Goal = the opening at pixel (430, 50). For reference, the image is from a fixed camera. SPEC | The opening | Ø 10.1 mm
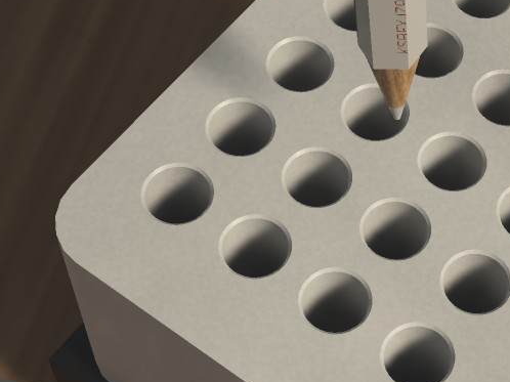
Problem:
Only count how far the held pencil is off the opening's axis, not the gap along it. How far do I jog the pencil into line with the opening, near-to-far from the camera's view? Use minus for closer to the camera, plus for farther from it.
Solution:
+26 mm
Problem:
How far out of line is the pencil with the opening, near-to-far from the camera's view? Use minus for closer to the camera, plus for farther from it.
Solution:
-26 mm
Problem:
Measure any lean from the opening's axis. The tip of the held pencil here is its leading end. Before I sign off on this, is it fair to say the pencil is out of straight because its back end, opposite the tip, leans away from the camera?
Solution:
Yes
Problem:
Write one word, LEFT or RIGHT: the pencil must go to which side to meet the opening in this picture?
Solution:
RIGHT
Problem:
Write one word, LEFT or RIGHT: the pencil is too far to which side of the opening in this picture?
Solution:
LEFT
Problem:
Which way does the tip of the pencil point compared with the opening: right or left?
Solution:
Right
